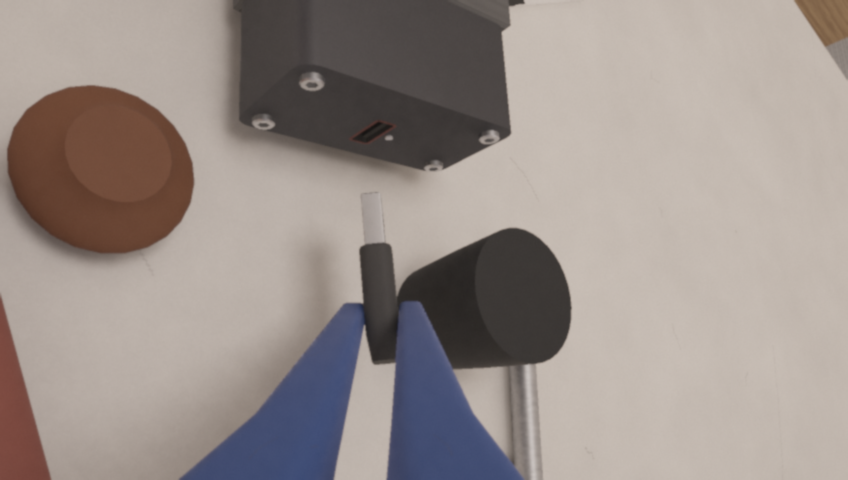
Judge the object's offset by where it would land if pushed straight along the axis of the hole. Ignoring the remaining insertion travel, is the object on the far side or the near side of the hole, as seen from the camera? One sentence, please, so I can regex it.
It is on the near side.
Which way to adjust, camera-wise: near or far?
Far.
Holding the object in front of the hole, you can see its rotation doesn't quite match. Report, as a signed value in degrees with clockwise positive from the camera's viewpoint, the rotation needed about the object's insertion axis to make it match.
+38 degrees
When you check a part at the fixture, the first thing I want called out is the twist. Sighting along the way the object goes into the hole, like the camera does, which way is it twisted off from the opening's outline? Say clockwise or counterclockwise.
counterclockwise
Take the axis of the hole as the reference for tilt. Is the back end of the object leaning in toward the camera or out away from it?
away
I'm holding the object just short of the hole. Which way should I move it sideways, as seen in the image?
Right.
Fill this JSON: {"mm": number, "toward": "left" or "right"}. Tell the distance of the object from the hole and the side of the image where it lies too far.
{"mm": 0.6, "toward": "left"}
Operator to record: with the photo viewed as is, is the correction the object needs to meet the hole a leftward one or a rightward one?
Rightward
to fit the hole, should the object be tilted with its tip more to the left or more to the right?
right
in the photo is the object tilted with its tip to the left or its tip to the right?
left
